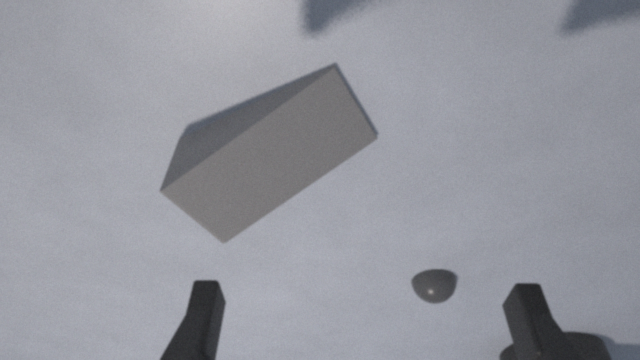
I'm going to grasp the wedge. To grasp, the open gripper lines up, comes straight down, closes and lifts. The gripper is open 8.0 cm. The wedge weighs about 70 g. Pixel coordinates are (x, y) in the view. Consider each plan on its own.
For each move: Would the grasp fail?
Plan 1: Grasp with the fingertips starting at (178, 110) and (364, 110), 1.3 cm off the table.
Yes
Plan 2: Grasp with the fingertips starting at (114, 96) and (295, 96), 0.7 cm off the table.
Yes
